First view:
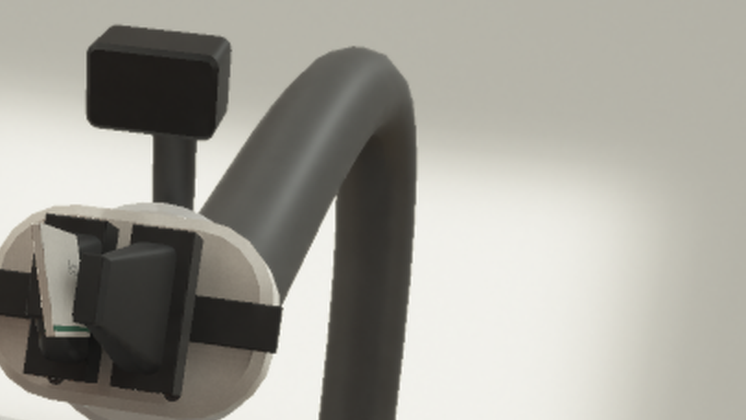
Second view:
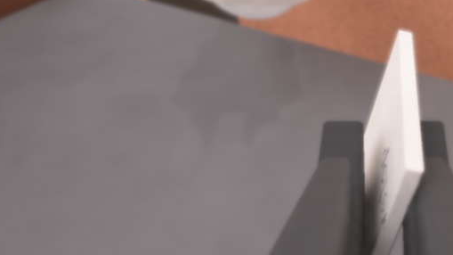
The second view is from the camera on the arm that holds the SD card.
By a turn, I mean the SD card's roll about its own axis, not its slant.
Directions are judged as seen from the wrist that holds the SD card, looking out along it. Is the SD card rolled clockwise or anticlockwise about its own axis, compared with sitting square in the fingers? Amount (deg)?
clockwise, 15°
